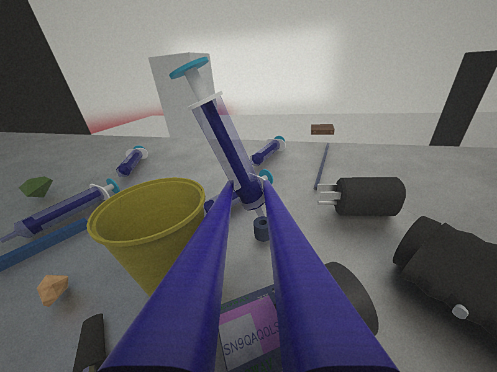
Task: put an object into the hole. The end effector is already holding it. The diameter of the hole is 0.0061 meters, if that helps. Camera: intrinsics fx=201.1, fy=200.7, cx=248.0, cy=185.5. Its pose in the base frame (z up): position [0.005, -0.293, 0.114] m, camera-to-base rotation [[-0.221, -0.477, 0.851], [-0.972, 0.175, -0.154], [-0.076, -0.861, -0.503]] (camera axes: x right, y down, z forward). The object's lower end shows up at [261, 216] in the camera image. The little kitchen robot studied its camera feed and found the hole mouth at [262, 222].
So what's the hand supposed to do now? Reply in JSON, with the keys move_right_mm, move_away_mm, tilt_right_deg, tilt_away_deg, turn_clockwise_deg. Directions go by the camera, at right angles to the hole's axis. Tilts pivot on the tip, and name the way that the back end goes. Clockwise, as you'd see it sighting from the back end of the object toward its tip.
{"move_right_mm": 0.4, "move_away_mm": 11.6, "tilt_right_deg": 19, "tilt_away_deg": -1, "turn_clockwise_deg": 0}

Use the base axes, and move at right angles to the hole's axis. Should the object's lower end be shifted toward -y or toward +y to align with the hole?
-y

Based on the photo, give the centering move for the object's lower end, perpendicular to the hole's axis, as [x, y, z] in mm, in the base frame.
[11.2, -3.2, 0.0]

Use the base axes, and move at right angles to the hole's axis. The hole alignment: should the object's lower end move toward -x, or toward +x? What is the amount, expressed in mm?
+x, 11.2 mm

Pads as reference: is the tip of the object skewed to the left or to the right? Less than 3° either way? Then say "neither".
Right
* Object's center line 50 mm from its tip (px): [229, 150]
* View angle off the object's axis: 54°
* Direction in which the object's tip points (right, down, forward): [0.39, 0.81, 0.44]
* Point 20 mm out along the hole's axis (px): [261, 200]
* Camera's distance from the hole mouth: 15.5 cm
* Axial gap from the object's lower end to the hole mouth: 14.8 mm
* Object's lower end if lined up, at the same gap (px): [261, 206]
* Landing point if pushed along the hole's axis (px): [262, 233]
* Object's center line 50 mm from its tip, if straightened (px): [258, 145]
